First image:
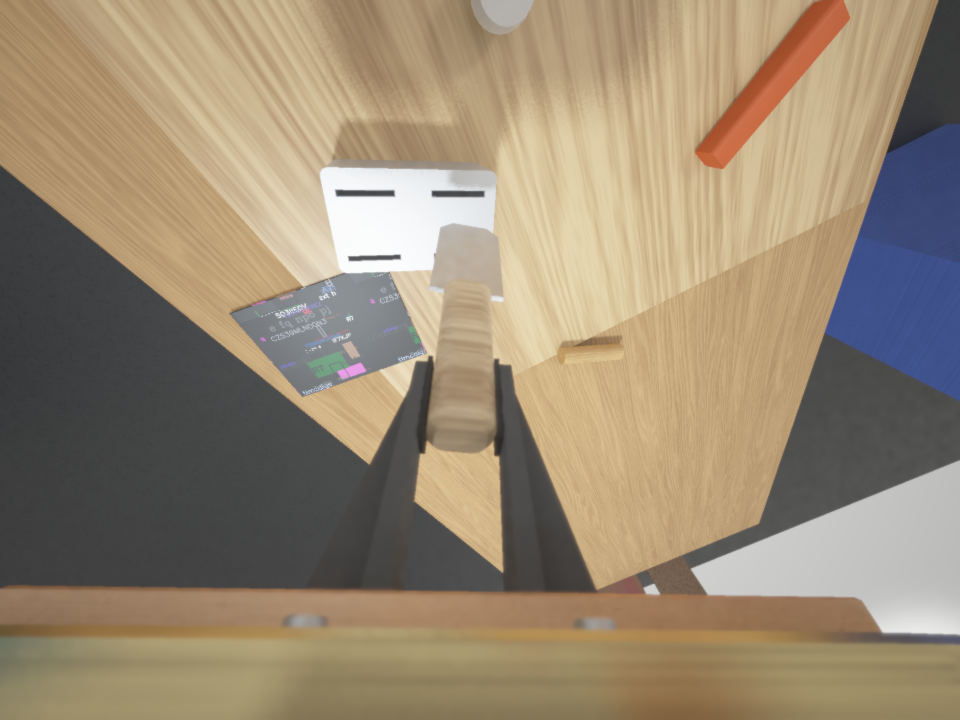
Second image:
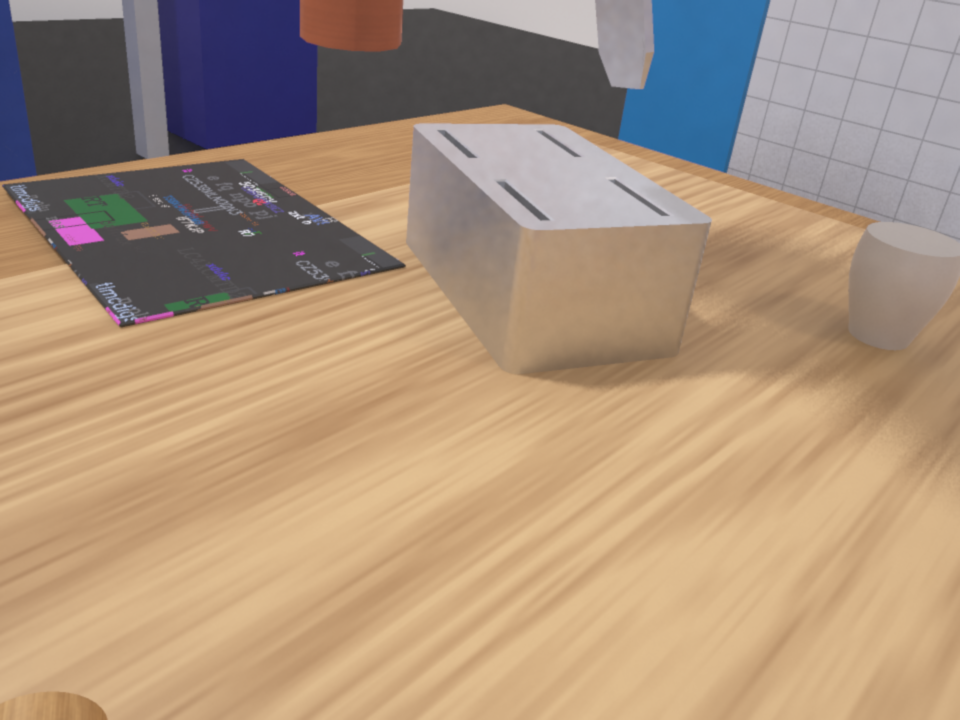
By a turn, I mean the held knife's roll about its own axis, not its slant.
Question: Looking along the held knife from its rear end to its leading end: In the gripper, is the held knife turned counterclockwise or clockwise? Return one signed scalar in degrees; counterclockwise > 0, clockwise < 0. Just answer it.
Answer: -7
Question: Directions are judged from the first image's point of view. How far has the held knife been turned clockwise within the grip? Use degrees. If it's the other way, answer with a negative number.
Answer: +7
